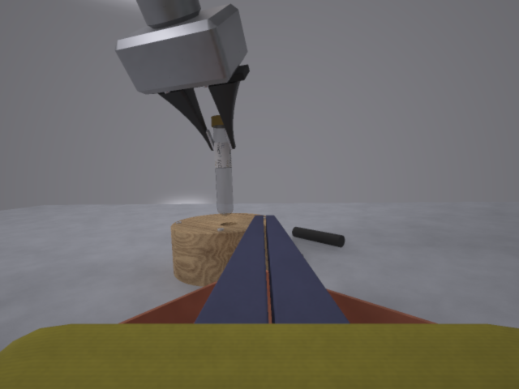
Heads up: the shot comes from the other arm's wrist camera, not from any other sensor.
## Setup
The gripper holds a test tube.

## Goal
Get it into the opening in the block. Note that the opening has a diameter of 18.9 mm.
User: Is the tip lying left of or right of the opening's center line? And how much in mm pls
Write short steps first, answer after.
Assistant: Tip at (225, 215), opening at (228, 223)
Gap along the axis ≈ 11.9 mm
Pushed straight in, it lands at (226, 226)
Its miss has a component of 2.9 px left
Scale that way ≈ 0.94 px/mm
Offset = 2.9 / 0.94 = 3.1 mm
Final answer: Left, 3.1 mm
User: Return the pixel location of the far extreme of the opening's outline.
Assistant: (228, 222)
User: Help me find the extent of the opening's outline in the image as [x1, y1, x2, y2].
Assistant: [220, 222, 237, 225]
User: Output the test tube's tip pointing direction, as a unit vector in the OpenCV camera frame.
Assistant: [0.03, 1.00, 0.08]
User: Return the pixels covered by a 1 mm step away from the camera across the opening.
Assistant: 0.2
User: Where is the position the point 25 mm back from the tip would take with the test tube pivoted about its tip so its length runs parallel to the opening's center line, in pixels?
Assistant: (224, 191)
